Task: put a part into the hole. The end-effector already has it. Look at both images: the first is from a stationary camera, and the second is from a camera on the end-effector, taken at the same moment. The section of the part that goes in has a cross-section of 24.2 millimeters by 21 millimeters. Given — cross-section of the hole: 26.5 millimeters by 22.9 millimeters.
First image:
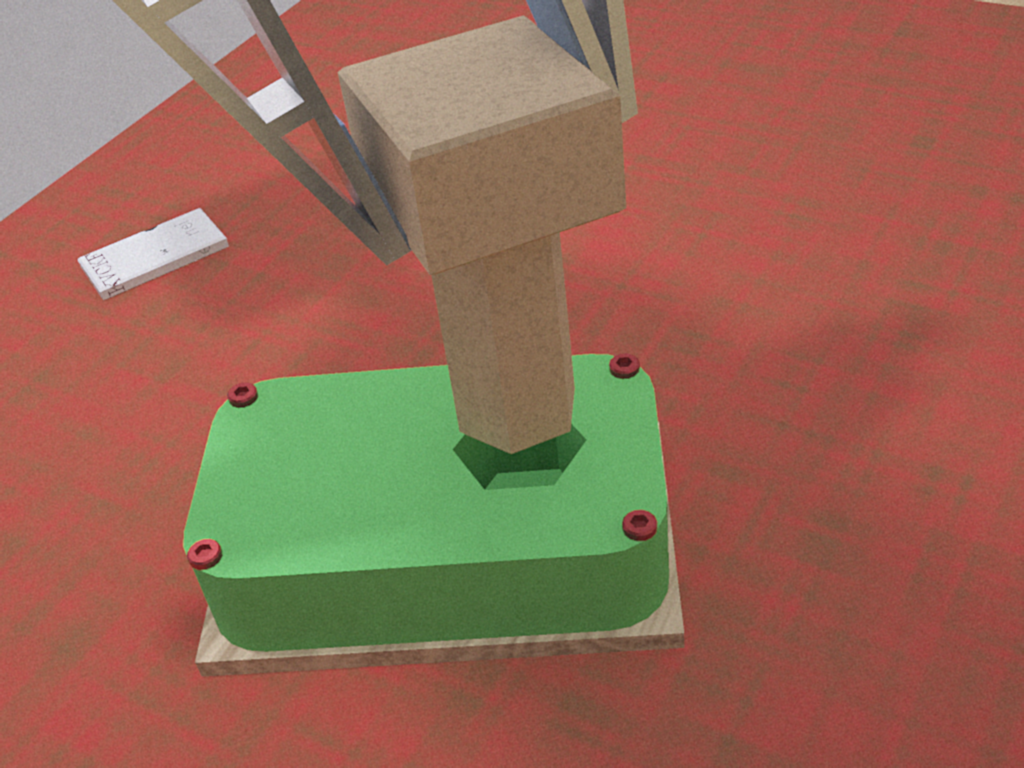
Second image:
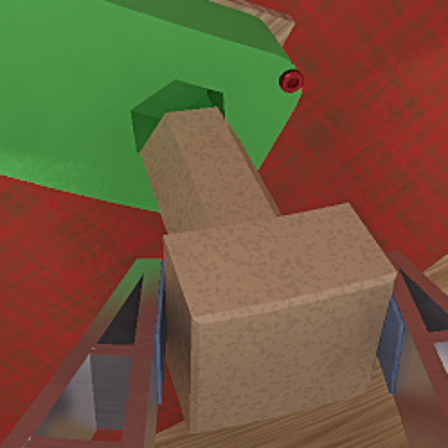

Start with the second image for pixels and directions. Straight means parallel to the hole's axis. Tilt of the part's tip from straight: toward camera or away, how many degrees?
Away, 1.6°
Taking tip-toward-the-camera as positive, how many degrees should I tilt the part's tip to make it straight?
1.6 degrees
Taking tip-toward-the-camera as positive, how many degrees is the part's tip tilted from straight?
-1.6 degrees
